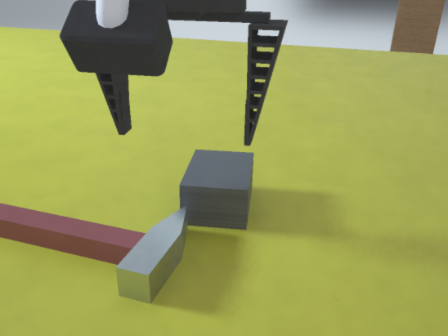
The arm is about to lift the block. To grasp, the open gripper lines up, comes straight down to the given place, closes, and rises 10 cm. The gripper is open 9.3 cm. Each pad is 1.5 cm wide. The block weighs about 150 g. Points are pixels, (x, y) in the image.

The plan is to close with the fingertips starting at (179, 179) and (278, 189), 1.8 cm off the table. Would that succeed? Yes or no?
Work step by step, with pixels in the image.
Way in: clear.
The fingers overlap it by 1.9 cm from their tips.
Width at the pads: 5.6 cm
Once gripped, the pads press on it head-on.
Weight: about 150 g
Center of mass: (219, 186), 0.8 cm horizontally from the middle of where it's gripped
The pads can hold that.
Answer: Yes
